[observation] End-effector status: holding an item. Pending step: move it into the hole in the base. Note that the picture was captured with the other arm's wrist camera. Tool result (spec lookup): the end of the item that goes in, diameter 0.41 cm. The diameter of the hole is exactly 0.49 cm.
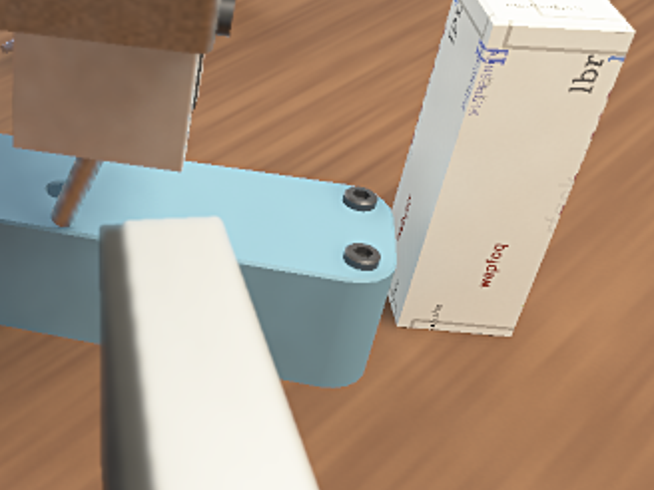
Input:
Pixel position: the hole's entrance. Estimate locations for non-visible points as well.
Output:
(62, 189)
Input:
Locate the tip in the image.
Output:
(61, 218)
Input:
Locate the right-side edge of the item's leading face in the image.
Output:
(73, 221)
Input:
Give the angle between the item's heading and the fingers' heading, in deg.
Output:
19°
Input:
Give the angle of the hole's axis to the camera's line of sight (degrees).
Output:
56°
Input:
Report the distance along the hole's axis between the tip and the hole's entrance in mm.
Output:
1 mm
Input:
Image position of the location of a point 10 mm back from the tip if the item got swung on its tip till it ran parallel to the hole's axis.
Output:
(65, 167)
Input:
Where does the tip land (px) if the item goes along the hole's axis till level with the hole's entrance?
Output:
(61, 222)
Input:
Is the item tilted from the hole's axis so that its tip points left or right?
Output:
Left
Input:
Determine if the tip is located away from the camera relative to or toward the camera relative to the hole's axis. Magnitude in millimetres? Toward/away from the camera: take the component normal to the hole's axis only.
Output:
Toward, 10 mm
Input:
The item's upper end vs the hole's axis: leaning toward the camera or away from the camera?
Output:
Toward
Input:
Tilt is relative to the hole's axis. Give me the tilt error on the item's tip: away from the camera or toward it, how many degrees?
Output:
Away from the camera, 11°
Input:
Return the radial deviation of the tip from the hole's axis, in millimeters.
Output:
10 mm
